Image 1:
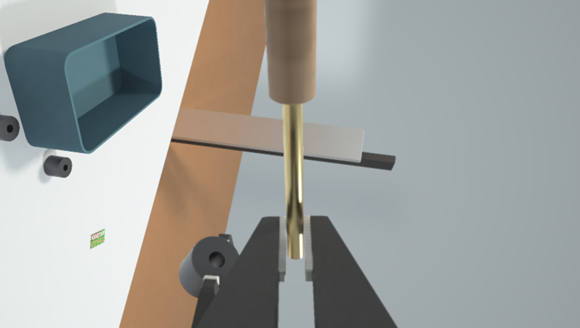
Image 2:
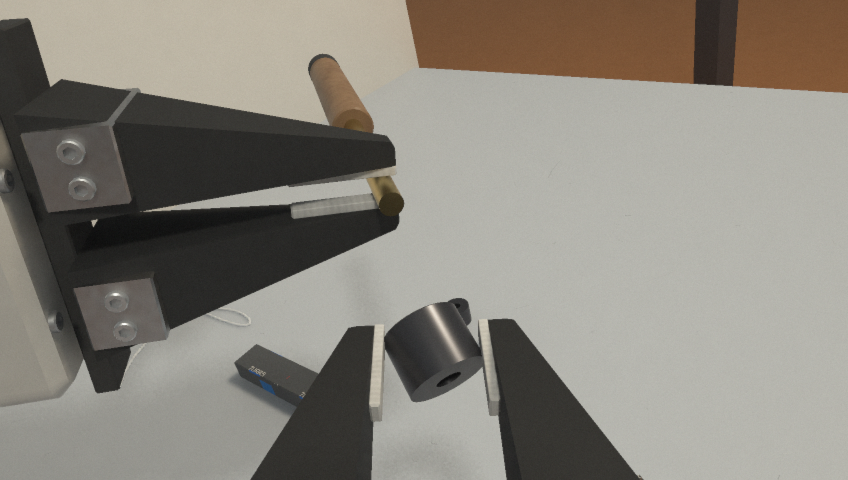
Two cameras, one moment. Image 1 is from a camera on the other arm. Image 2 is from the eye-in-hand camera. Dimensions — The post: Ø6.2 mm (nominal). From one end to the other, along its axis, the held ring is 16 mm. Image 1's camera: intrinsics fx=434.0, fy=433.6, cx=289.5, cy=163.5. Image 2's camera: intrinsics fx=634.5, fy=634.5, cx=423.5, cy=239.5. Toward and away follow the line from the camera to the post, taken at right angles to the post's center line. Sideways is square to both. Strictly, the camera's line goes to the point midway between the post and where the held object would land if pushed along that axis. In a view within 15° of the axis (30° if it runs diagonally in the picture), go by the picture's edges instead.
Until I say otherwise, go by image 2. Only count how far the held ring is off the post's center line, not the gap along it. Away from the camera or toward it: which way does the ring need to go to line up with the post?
toward
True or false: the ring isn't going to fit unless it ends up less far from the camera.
True
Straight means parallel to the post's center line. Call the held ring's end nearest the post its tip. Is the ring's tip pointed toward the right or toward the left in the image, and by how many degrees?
Toward the left, 5°
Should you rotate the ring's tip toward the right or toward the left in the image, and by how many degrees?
Toward the right, 5°
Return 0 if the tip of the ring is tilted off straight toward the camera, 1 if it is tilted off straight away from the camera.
0
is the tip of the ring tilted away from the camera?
no
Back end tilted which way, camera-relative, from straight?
Away from the camera.
